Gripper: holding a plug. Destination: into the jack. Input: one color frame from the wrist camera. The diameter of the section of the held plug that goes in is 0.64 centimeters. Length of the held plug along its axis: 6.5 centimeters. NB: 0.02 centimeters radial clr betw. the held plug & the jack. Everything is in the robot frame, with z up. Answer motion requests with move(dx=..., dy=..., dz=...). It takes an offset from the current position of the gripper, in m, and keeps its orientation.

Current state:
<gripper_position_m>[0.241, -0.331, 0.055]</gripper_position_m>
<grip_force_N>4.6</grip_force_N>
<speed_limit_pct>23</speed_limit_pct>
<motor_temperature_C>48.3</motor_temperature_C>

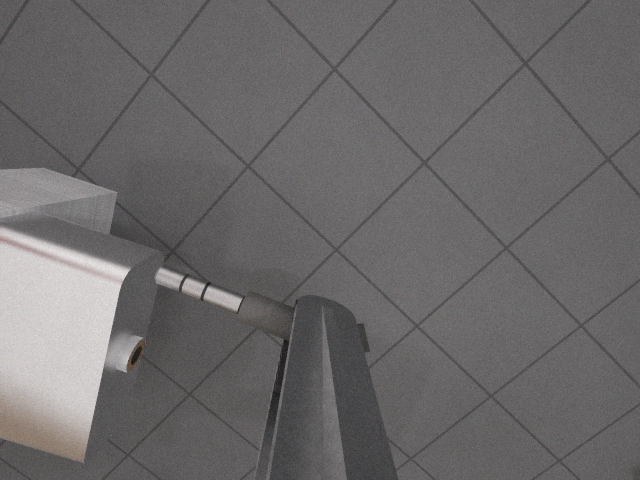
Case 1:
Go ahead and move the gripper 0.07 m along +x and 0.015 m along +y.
move(dx=0.070, dy=0.015, dz=0.000)
